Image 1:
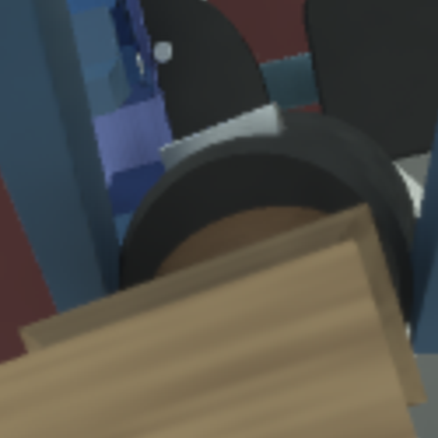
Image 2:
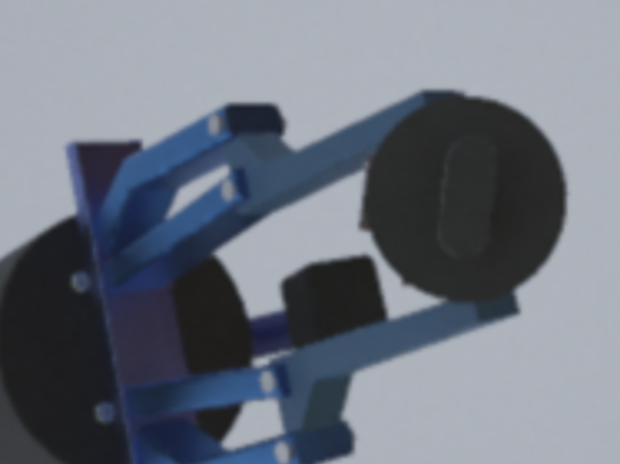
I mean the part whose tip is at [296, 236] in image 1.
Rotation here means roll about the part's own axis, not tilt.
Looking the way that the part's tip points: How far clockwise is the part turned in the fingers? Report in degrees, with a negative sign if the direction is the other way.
-19.9
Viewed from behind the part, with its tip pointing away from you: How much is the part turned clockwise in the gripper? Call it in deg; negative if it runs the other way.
-19.9
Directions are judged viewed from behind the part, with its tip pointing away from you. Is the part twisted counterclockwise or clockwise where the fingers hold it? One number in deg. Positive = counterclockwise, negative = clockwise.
+19.9
